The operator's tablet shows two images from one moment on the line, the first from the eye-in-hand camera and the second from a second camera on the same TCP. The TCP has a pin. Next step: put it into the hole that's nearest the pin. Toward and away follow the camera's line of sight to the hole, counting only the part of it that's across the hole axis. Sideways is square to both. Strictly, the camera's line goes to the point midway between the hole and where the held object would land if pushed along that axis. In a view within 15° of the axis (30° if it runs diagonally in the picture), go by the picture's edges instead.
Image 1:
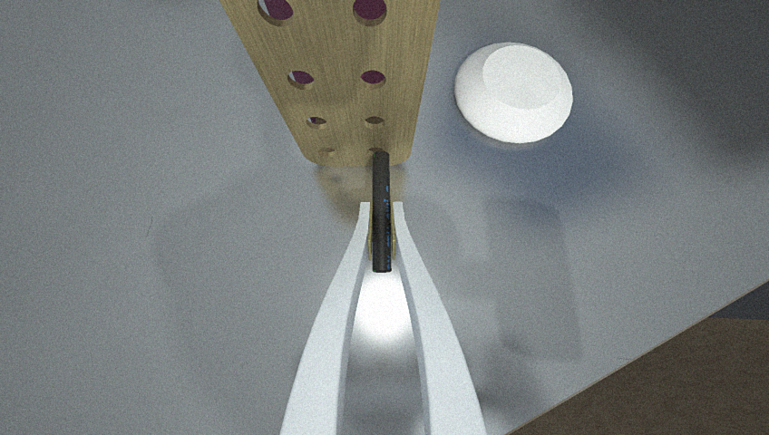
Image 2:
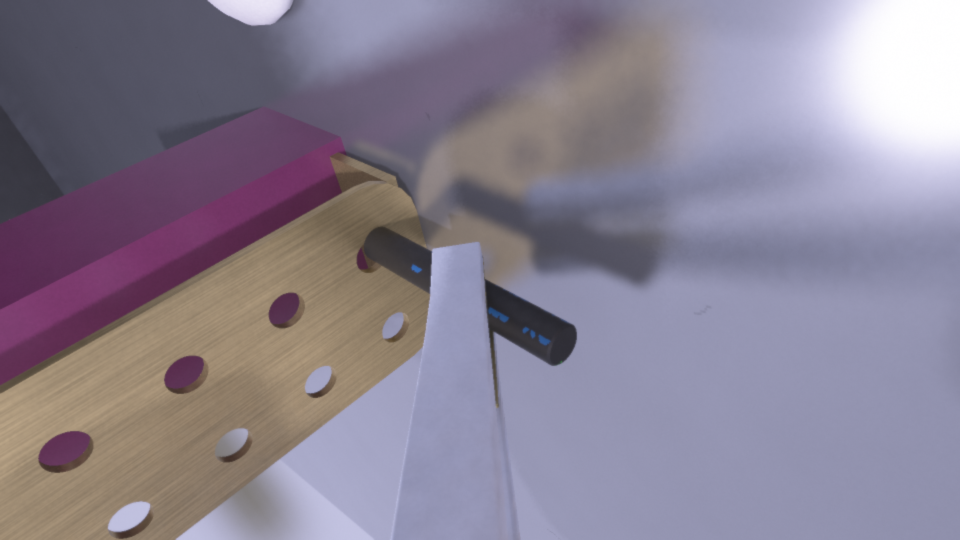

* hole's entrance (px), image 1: (375, 151)
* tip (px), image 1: (380, 154)
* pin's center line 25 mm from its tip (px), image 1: (381, 197)
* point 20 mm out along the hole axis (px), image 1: (375, 186)
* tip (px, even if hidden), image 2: (377, 242)
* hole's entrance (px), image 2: (371, 256)
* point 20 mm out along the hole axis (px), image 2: (418, 283)
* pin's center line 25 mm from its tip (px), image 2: (438, 276)
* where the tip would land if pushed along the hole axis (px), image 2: (377, 242)
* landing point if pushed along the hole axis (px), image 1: (380, 154)

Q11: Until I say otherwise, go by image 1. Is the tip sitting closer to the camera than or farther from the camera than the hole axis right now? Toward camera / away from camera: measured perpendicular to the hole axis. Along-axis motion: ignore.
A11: farther

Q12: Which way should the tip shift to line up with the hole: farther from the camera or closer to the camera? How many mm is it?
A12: 3 mm closer

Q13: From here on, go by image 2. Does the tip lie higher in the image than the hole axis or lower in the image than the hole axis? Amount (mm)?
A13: 4 mm higher

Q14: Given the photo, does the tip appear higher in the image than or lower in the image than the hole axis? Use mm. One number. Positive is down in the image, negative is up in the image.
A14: -4
